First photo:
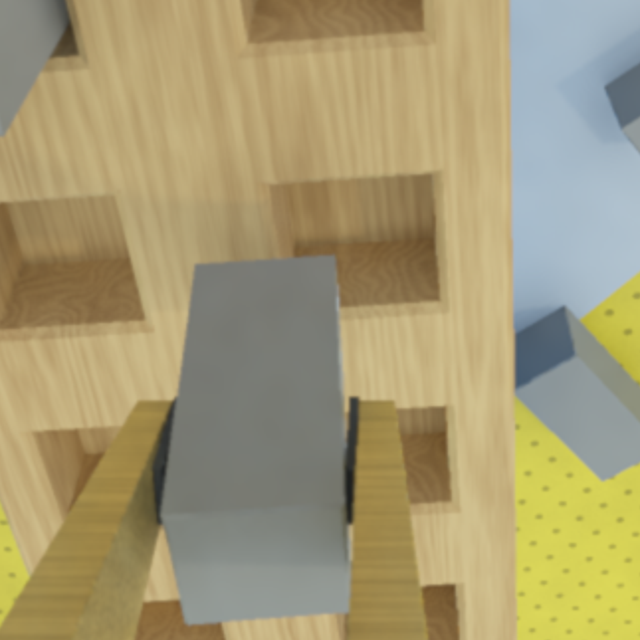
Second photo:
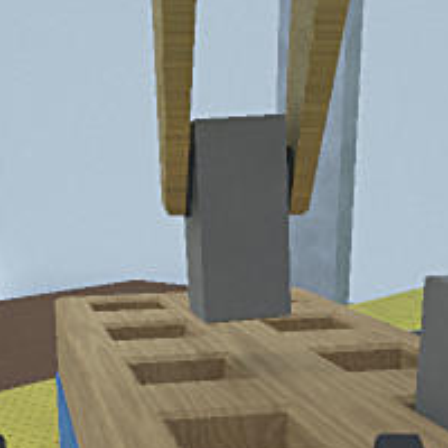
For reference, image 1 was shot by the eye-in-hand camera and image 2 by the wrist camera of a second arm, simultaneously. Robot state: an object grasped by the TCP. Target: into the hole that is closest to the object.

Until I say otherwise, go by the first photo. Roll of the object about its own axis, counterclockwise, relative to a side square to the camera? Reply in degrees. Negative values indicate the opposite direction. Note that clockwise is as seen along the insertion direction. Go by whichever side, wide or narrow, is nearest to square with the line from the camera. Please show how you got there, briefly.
Across its tip, its midline runs from [206, 314] to [336, 305]
Square to the camera, that would run from [206, 308] to [336, 311]
So it's rolled about 7° counterclockwise
So: 7
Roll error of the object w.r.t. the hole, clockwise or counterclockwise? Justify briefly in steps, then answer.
Across its tip, its midline runs from [206, 314] to [336, 305]
Matched to the hole, that would run from [207, 316] to [335, 304]
So it's rolled about 2° clockwise
So: Clockwise
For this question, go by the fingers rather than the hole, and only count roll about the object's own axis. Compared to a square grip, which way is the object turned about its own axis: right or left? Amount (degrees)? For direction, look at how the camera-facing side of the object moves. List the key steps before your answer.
Across its tip, its midline runs from [206, 314] to [336, 305]
Square in the fingers, that would run from [206, 312] to [336, 307]
So it's rolled about 2° left
So: 2° left
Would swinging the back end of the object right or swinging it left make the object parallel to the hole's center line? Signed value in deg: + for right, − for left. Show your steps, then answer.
Tip at [271, 310]
30 mm back along its center line: [266, 450]
If it were straight, that would be at [255, 446]
The difference has a component of 10.9 px right
At about 7.0 px/mm, that's 10.9 / 7.0 = 1.6 mm
Its back end leans asin(1.6 / 30) = 3° that way, so its tip points left
So: -3
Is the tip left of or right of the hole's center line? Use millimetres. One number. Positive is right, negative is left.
-14.0
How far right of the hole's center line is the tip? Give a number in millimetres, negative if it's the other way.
-14.0
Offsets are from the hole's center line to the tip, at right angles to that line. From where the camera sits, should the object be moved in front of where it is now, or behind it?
in front
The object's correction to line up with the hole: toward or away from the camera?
Toward
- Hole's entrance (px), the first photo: [357, 250]
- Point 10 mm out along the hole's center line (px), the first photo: [357, 286]
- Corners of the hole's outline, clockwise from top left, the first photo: [267, 189], [433, 178], [440, 307], [287, 316]
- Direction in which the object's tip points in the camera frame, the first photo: [-0.06, -0.55, 0.83]
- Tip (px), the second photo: [238, 314]
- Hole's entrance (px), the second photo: [187, 366]
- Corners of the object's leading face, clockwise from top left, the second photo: [191, 312], [266, 305], [288, 316], [206, 324]
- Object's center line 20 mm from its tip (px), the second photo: [234, 238]
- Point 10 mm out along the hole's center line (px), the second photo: [186, 330]
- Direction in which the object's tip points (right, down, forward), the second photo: [0.07, 0.96, 0.26]
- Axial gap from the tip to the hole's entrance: 13.4 mm
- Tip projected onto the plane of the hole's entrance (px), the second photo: [237, 362]
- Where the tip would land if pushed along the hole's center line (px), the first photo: [277, 261]
